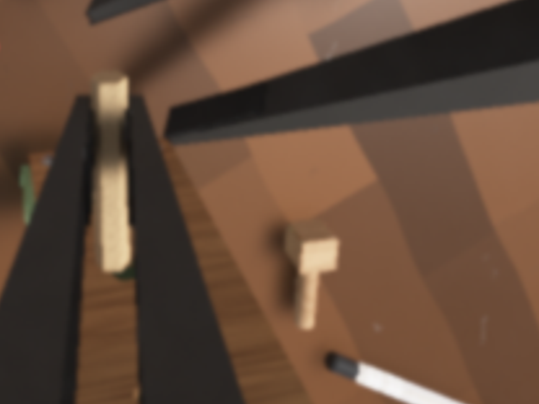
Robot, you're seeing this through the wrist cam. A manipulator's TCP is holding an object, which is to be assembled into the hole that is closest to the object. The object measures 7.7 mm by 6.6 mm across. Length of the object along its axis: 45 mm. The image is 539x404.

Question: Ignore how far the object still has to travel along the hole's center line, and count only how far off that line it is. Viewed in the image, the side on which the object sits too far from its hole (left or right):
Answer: Left
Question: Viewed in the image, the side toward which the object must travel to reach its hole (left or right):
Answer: Right
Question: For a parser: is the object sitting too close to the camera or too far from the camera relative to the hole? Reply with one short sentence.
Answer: It is too close to the camera.
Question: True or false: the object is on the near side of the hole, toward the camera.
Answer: True
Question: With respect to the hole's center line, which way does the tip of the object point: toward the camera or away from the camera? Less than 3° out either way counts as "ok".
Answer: ok
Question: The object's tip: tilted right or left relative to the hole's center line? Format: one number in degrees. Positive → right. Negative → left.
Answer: 0
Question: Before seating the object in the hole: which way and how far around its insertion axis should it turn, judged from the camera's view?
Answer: counterclockwise 12°
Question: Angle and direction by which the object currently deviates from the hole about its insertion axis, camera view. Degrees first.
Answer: 12° clockwise
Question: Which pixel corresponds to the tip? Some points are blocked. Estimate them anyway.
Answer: x=112, y=260
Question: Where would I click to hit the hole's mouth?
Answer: x=126, y=269
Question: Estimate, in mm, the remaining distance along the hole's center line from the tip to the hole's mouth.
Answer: 4 mm
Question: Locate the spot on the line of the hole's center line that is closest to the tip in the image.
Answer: x=125, y=254
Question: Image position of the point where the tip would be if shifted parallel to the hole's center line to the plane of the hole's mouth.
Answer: x=112, y=275
